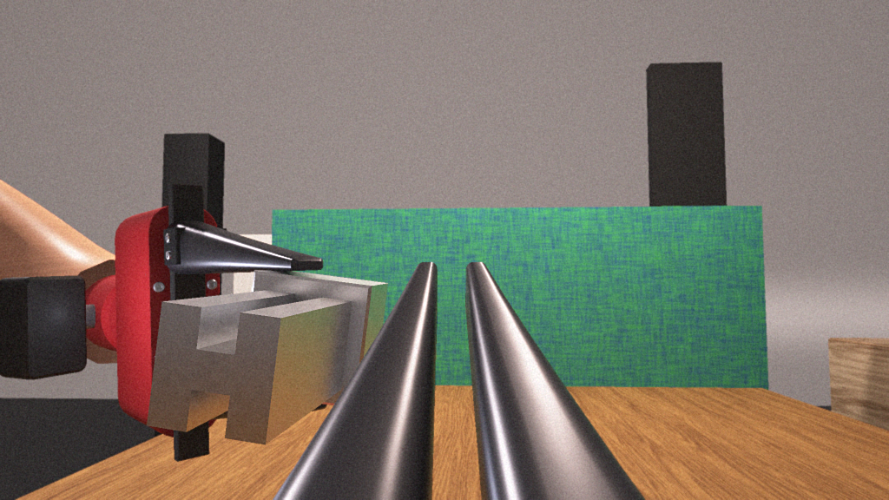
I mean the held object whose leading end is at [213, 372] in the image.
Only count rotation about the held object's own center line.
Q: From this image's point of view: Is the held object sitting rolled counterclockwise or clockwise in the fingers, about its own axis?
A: Clockwise

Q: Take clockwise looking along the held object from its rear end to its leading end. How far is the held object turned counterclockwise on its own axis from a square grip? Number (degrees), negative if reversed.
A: 9

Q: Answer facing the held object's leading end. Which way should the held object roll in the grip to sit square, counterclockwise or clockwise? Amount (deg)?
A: Counterclockwise, 9°

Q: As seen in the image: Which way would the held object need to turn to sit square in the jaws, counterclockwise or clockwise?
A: Counterclockwise
